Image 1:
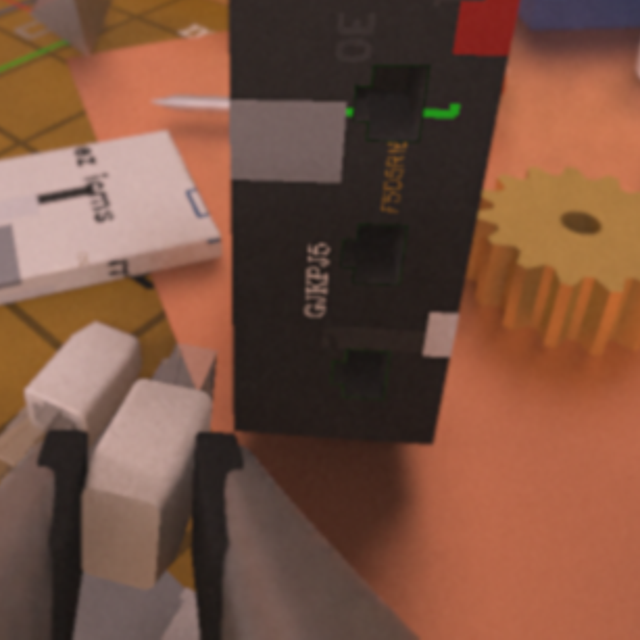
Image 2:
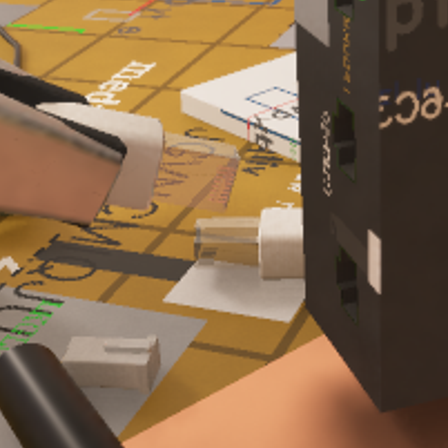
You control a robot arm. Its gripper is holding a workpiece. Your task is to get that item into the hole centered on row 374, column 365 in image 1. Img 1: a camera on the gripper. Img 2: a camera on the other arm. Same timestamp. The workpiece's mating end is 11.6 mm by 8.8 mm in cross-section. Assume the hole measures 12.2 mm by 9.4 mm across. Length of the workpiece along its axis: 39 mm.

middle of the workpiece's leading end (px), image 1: [195, 377]
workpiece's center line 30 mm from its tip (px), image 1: [140, 494]
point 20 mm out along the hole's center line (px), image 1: [374, 472]
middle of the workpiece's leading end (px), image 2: [230, 179]
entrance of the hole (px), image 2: [348, 285]
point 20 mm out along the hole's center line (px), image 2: [241, 308]
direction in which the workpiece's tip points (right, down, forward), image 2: [0.96, 0.17, 0.24]
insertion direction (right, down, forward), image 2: [0.95, -0.19, 0.23]
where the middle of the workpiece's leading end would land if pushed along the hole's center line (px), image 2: [291, 167]
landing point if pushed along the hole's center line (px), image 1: [202, 322]
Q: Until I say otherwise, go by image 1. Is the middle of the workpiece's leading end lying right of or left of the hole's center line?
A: left
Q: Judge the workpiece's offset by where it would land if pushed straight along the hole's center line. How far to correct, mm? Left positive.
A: -29 mm
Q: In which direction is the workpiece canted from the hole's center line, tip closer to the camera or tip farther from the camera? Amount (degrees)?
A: farther, 19°
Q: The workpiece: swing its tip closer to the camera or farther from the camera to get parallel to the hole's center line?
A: closer
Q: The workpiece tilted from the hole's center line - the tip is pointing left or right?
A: right
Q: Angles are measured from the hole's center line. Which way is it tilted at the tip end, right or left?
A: right
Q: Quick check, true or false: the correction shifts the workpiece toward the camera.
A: False
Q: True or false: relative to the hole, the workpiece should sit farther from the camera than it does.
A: True
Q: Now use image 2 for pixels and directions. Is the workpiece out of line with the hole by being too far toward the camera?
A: No
